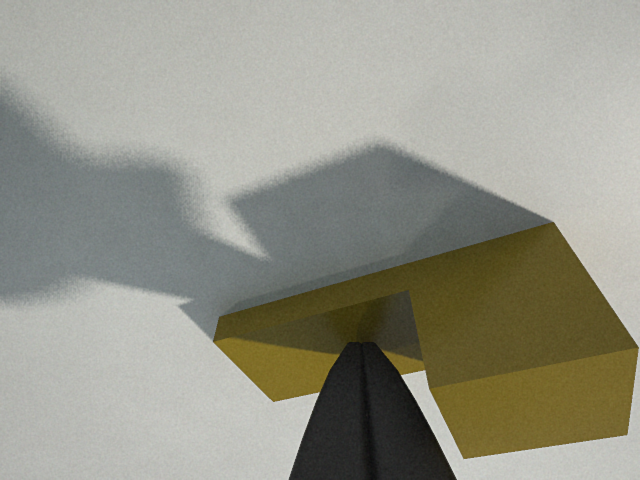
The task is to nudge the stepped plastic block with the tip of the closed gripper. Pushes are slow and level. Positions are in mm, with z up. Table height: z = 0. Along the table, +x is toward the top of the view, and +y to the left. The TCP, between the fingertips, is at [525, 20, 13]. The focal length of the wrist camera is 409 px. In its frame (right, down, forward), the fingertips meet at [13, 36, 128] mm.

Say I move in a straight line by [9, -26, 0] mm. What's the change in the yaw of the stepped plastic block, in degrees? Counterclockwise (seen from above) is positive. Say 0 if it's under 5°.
0

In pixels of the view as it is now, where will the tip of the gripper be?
[449, 336]

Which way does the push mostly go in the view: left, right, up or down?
right

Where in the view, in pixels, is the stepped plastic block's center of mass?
[449, 342]

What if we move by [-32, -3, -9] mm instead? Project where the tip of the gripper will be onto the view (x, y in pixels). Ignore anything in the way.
[361, 381]

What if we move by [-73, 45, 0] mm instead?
[244, 450]
